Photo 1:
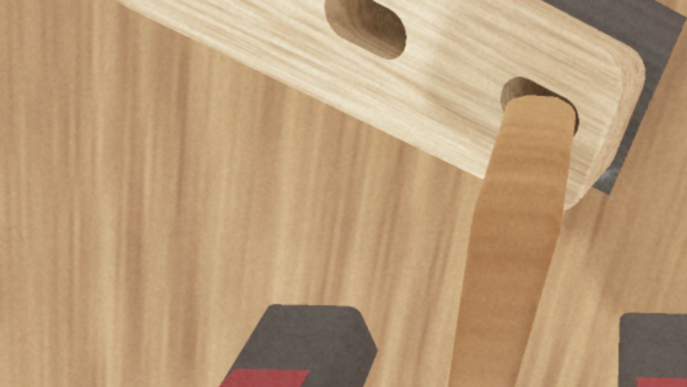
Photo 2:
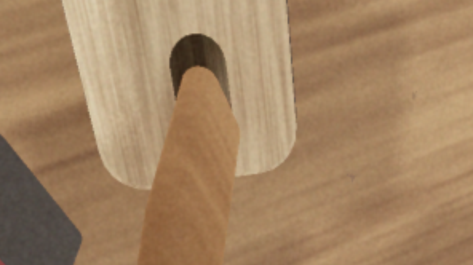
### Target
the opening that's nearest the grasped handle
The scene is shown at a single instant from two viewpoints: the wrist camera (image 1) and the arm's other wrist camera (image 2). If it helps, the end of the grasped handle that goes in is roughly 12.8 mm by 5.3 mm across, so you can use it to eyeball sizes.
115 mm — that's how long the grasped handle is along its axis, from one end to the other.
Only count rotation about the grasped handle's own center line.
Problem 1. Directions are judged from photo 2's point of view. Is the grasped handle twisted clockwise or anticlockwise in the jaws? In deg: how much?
clockwise, 3°
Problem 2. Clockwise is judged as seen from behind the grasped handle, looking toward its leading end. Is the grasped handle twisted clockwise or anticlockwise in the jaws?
clockwise
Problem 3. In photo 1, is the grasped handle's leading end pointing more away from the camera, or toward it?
away
